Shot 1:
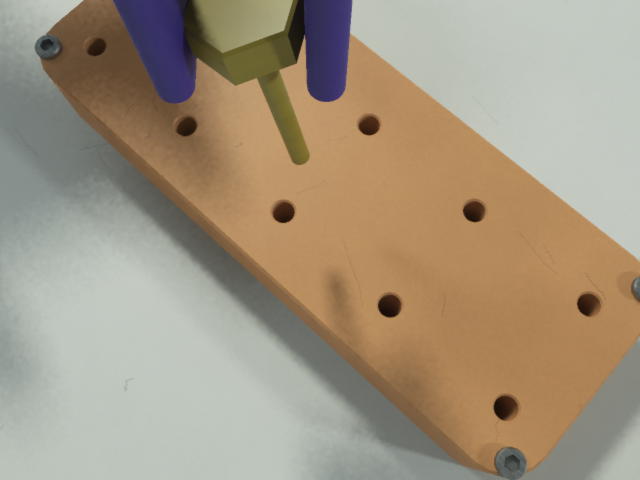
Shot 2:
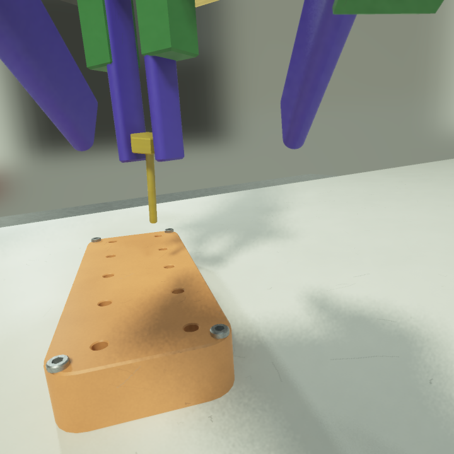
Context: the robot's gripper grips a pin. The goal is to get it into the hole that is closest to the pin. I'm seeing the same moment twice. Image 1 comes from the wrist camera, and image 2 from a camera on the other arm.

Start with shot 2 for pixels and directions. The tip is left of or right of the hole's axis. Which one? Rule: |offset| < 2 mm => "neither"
Left
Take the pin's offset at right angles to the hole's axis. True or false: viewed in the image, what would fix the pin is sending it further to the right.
True
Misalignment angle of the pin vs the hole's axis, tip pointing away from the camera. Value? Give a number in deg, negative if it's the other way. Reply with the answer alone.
10.7
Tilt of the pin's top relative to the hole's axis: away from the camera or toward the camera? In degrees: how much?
Toward, 10.7°
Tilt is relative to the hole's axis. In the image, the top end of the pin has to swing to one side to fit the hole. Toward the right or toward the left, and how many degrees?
Toward the left, 3.0°
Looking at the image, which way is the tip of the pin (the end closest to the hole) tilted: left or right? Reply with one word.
left
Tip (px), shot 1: (300, 157)
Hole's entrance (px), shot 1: (283, 211)
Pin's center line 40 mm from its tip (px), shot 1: (248, 25)
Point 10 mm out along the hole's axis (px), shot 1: (281, 197)
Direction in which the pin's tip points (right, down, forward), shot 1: [0.16, 0.37, 0.91]
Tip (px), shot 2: (153, 222)
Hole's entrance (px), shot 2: (169, 266)
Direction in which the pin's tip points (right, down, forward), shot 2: [-0.03, 0.91, 0.41]
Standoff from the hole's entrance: 25.0 mm
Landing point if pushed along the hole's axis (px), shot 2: (158, 267)
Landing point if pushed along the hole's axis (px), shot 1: (303, 199)
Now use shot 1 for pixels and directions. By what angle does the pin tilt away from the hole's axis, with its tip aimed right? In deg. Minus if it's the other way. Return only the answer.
8.9
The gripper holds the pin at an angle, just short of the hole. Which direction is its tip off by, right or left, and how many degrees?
Right, 8.9 degrees
